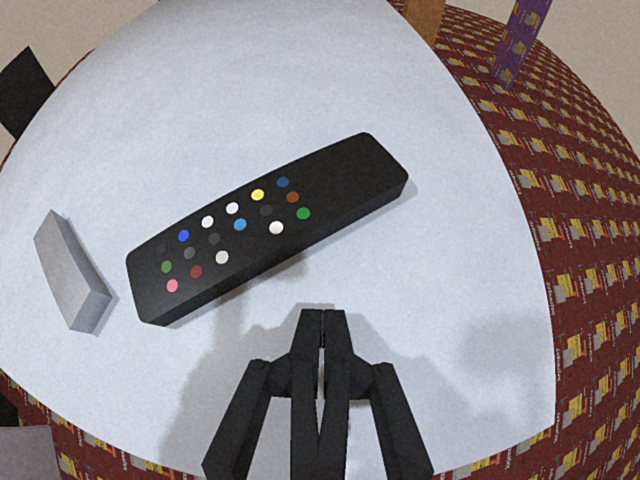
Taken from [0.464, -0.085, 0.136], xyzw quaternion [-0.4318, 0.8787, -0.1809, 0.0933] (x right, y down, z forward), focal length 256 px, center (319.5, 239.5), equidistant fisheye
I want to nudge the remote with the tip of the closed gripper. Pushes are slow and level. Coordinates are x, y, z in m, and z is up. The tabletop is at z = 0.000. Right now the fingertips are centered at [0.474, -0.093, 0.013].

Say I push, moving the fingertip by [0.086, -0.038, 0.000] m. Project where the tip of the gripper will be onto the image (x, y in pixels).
[286, 164]

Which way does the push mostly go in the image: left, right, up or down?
up

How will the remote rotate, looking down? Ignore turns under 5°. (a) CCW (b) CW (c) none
a

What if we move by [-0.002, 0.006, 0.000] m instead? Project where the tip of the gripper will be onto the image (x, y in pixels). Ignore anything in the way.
[315, 330]

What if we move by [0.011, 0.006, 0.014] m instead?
[296, 303]

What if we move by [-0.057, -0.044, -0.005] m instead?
[454, 346]

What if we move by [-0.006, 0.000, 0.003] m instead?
[331, 328]
